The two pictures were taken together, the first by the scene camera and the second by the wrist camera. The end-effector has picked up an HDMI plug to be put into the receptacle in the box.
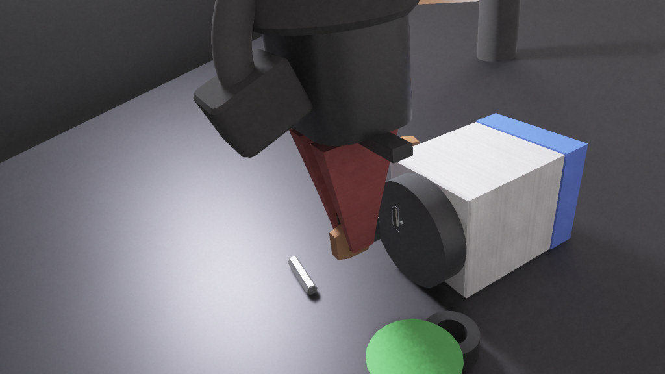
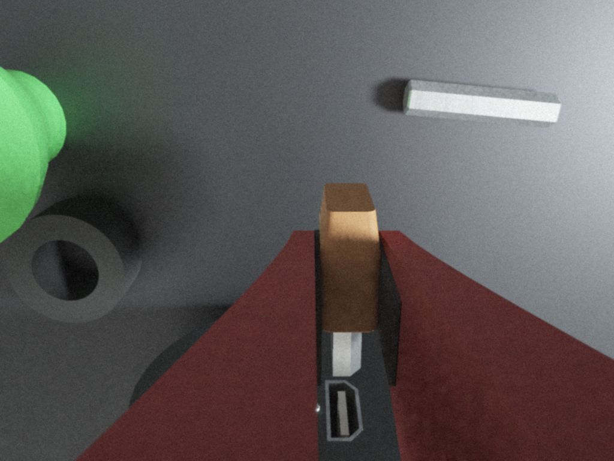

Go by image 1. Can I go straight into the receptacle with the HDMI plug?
Yes. It's lined up and straight, so slide it straight in.
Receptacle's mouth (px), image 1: [395, 218]
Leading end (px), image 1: [377, 226]
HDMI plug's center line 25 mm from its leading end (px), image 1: [338, 244]
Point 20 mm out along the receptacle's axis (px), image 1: [365, 232]
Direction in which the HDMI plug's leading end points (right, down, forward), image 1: [0.85, -0.34, 0.40]
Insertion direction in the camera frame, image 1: [0.85, -0.34, 0.40]
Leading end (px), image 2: [344, 351]
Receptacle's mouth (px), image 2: [343, 408]
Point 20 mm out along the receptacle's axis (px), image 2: [345, 309]
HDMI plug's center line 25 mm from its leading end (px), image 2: [347, 211]
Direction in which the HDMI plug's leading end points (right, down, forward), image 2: [0.01, 0.93, 0.36]
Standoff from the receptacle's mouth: 11.9 mm
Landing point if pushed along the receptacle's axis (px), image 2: [343, 408]
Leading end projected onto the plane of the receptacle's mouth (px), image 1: [395, 218]
